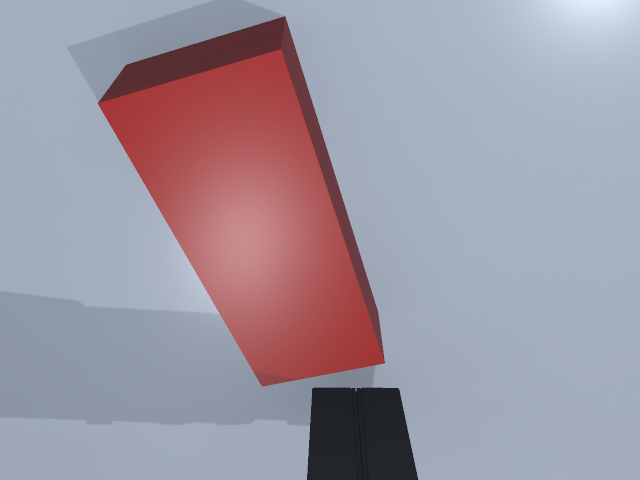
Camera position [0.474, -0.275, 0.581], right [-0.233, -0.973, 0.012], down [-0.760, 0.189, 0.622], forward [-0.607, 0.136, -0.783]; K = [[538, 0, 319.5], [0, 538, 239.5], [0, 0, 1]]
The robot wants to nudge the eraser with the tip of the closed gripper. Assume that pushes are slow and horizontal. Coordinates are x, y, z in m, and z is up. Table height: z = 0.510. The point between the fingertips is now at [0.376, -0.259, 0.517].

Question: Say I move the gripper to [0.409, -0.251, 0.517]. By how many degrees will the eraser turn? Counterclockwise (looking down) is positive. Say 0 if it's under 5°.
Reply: -18
